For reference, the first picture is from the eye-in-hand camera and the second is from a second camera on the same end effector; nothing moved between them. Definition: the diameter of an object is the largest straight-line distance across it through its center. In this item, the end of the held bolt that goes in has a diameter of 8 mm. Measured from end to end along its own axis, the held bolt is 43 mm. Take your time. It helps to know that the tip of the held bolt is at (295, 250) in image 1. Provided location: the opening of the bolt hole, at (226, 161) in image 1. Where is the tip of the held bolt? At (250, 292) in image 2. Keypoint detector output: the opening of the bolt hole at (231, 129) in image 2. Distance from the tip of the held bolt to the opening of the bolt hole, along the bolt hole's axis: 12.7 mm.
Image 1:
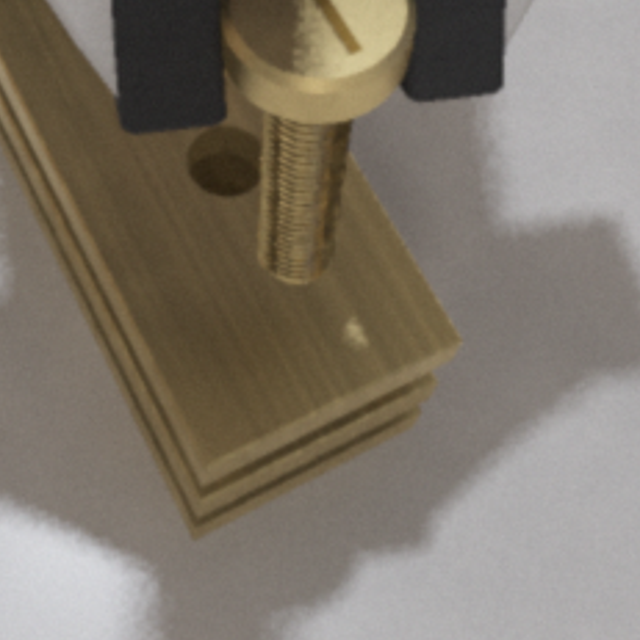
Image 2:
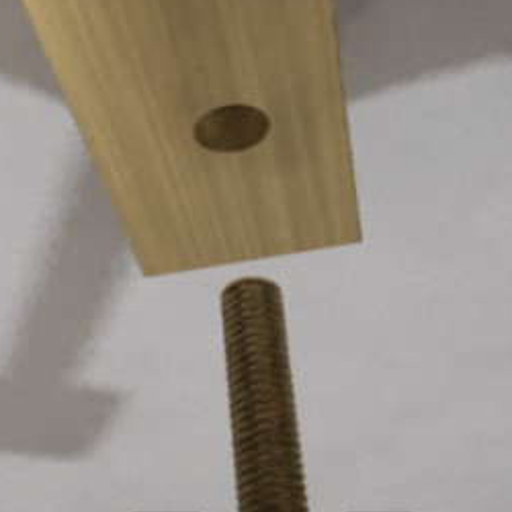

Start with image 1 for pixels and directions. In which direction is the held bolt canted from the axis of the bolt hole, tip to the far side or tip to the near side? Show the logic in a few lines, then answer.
Tip at (295, 250)
30 mm back along its center line: (310, 95)
If it were straight, that would be at (329, 109)
The difference has a component of 11.8 px to the far side
At about 10.27 px/mm, that's 11.8 / 10.27 = 1.1 mm
Its back end leans asin(1.1 / 30) = 2° that way, so its tip points to the near side
Answer: Near side
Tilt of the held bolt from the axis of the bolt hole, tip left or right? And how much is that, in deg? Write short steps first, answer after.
Tip at (295, 250)
30 mm back along its center line: (310, 95)
If it were straight, that would be at (329, 109)
The difference has a component of 21.4 px left
At about 11.88 px/mm, that's 21.4 / 11.88 = 1.8 mm
Its back end leans asin(1.8 / 30) = 3° that way, so its tip points right
Answer: Right, 3 deg
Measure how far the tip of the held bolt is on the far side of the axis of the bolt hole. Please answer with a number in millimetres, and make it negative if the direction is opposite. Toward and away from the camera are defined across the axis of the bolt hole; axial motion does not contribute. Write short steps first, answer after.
Image 1: tip at (295, 250), bolt hole at (226, 161)
Image 2: tip at (250, 292), bolt hole at (231, 129)
Let g be the gap along the axis, d the offset away from image 1's camera, and s the offset to the right in image 1
s ≈ 8.9 mm
In image 1 it looks -8.3 mm out along the axis: 0.45 g + 0.89 d - 0.05 s = -8.3
In image 2 it looks 20.9 mm out along the axis: 0.78 g - 0.53 d + 0.33 s = 20.9
Solving: g = 12.7 mm, d = -15.2 mm
Answer: -15.2
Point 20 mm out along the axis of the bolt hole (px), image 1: (237, 73)
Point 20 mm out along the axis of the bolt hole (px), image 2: (251, 269)
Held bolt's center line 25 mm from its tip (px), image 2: (269, 476)
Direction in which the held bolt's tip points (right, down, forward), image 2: [0.05, -0.78, 0.63]
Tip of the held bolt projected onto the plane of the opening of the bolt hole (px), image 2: (239, 211)
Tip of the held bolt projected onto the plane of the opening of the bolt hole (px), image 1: (284, 296)
